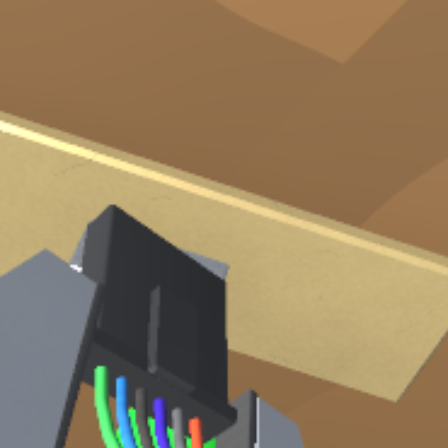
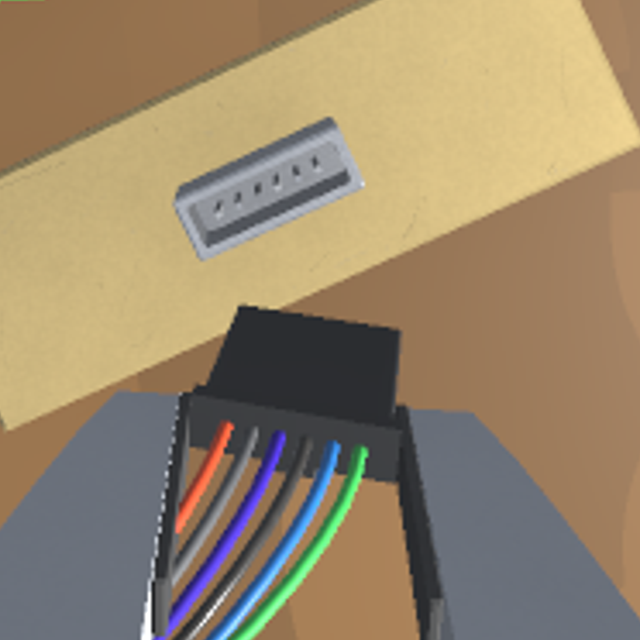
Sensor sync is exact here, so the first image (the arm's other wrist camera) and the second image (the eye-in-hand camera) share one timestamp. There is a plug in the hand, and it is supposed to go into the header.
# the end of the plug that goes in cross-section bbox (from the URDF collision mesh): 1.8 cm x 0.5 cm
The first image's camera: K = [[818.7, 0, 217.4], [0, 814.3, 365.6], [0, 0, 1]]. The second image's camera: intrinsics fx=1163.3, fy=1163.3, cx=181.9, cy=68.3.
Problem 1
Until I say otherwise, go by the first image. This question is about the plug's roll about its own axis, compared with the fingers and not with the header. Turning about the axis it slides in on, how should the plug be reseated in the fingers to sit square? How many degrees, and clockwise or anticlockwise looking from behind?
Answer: 2.5 degrees anticlockwise

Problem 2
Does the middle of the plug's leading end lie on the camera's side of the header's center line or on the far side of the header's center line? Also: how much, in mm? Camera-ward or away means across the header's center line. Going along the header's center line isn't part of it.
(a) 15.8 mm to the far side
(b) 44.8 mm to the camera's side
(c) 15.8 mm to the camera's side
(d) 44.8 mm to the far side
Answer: c

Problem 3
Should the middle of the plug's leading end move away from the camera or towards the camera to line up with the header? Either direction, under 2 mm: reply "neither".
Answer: Away

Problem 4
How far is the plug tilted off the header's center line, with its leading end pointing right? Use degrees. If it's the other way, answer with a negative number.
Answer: -11.6

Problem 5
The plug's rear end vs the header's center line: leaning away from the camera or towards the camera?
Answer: Towards

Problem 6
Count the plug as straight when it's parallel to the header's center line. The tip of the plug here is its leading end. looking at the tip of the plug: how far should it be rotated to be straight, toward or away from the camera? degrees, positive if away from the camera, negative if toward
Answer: -4.8°

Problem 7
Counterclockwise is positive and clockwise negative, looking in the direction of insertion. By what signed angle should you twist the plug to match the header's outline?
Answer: +30.6°

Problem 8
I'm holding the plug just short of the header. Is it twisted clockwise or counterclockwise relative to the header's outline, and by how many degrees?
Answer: Clockwise, 30.6 degrees.
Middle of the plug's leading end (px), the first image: x=159, y=254
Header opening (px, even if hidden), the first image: x=137, y=307
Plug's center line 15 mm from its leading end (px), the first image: x=153, y=348
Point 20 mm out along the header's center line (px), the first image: x=93, y=423
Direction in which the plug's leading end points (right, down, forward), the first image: [-0.01, -0.76, 0.65]
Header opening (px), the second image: x=268, y=194
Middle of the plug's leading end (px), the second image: x=317, y=336
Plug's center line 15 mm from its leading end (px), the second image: x=300, y=403
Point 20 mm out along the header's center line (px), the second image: x=271, y=232
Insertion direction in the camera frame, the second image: [0.06, -0.07, 1.00]
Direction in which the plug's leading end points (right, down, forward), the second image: [0.22, -0.22, 0.95]
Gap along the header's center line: 4.5 mm
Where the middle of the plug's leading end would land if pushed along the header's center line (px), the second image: x=315, y=324
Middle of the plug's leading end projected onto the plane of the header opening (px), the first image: x=168, y=230

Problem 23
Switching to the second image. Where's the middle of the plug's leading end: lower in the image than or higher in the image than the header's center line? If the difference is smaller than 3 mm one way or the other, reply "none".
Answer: Lower

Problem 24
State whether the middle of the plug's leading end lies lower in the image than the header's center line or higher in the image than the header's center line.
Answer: Lower
